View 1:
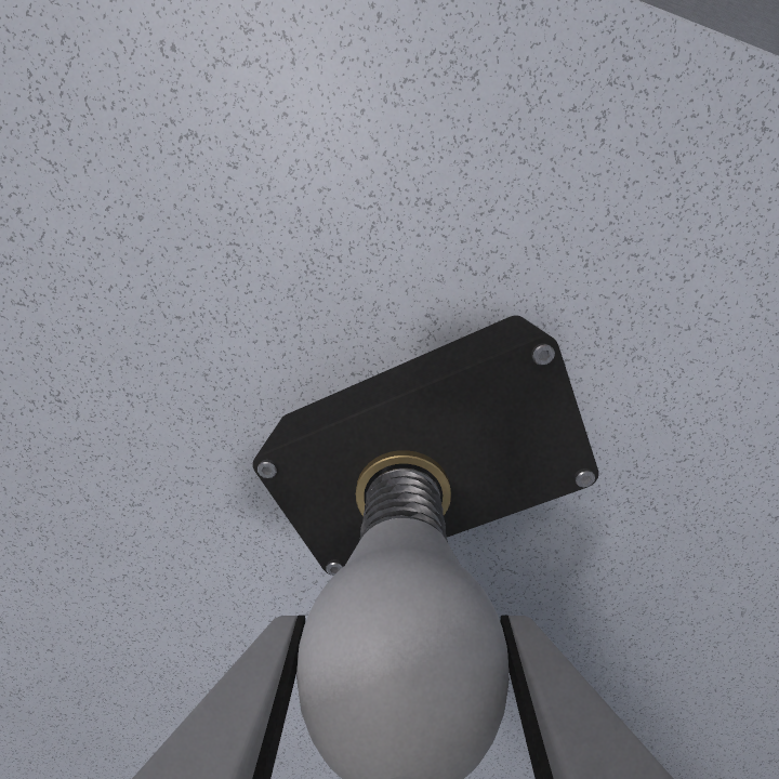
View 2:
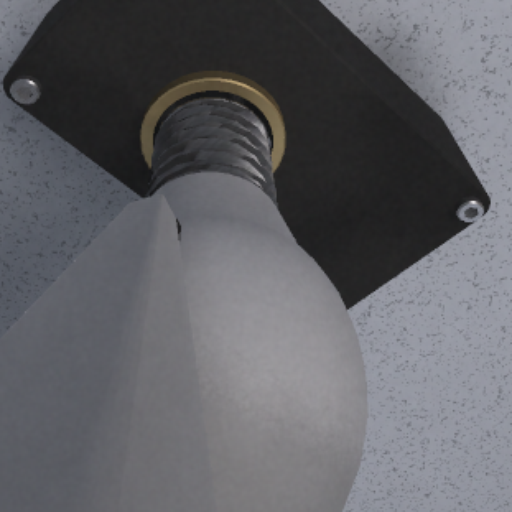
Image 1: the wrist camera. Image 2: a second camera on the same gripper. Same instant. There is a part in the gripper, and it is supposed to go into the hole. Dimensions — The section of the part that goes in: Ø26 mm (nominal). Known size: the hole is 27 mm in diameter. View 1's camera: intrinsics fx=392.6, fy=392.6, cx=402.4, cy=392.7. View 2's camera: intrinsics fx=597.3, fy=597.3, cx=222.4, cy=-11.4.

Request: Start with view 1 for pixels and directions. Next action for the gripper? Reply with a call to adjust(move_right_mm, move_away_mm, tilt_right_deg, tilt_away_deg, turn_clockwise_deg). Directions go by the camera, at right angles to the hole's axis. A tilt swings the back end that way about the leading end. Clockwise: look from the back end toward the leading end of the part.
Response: adjust(0.0, -0.1, 0, 0, 0)
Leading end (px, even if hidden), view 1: (403, 498)
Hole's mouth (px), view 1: (403, 497)
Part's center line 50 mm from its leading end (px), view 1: (403, 636)
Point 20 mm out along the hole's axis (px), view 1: (403, 539)
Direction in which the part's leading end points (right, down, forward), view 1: [0.00, -0.37, 0.93]
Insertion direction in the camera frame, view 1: [0.00, -0.37, 0.93]
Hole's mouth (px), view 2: (213, 142)
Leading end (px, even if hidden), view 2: (212, 143)
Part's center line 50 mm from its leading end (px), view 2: (206, 352)
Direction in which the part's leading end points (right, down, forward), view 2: [0.00, -0.37, 0.93]
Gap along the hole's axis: 0.0002 m
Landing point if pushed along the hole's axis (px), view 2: (212, 142)
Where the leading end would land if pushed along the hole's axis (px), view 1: (403, 497)
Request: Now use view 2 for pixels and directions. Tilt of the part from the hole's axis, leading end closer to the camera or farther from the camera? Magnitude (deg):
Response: Farther, 0.1°
